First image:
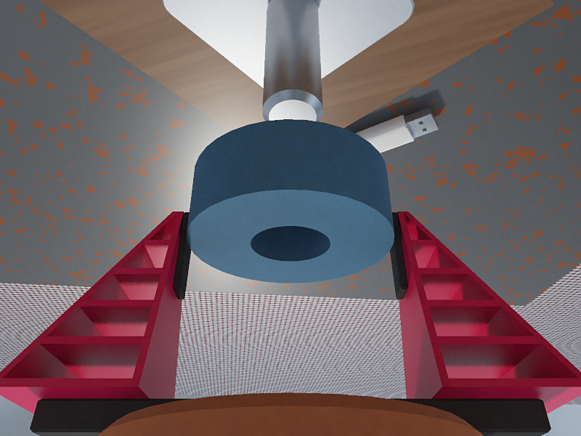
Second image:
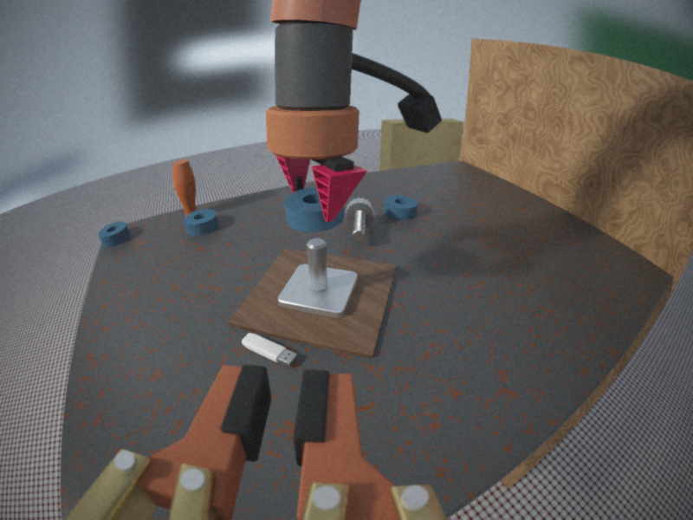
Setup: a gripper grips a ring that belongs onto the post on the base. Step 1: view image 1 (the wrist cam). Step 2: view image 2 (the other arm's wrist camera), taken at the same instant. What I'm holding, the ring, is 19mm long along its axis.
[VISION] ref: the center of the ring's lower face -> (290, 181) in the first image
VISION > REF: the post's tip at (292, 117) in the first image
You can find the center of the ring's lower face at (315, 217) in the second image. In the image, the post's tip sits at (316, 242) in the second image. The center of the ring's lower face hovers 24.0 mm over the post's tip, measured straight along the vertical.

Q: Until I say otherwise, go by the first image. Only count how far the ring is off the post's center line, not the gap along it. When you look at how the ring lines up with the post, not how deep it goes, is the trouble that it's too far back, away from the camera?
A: No
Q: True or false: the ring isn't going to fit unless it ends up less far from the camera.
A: False
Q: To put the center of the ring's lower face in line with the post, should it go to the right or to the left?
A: right
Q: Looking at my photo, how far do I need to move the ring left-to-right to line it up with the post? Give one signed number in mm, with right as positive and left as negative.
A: +0.6 mm
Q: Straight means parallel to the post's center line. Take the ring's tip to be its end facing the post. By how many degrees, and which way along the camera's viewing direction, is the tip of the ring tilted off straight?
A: 3° toward the camera
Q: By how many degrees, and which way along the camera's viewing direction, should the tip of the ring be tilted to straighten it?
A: 3° away from the camera
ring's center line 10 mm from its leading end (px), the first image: (290, 214)
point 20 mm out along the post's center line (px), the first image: (292, 171)
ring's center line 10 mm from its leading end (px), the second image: (314, 207)
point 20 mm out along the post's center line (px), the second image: (315, 222)
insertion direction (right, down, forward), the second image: [-0.01, 0.83, 0.55]
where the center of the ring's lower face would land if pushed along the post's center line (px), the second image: (316, 241)
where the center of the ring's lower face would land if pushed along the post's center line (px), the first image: (290, 115)
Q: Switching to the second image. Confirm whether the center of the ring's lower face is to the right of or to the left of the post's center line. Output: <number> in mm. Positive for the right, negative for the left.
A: +0.4
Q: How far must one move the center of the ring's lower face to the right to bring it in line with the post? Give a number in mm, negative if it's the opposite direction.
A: -0.4
